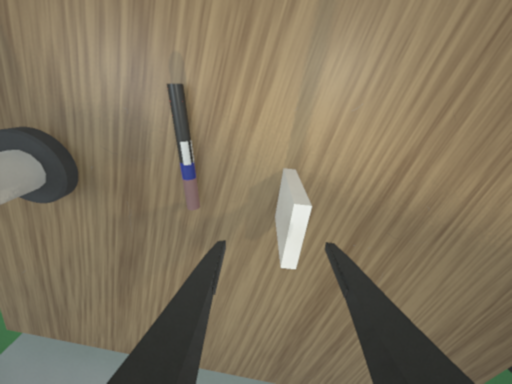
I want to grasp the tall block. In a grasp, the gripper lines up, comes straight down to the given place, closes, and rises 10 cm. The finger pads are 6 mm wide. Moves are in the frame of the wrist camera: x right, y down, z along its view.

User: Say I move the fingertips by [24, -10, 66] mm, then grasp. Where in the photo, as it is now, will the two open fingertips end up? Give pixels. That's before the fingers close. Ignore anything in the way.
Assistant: [260, 216] and [327, 217]

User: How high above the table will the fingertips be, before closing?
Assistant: 66 mm

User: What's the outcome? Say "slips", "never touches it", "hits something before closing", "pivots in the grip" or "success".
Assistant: success

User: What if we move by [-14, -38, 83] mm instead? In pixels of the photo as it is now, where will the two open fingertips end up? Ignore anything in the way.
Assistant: [224, 187] and [285, 188]

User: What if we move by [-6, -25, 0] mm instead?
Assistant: [217, 205] and [316, 206]

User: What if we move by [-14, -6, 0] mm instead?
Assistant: [203, 234] and [302, 236]

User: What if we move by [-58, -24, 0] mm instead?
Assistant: [137, 206] and [235, 207]

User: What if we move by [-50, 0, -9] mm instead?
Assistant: [141, 247] and [246, 249]

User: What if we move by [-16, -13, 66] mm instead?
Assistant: [219, 212] and [285, 213]

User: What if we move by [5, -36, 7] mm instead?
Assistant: [234, 188] and [329, 189]

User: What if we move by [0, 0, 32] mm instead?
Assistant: [231, 233] and [311, 235]
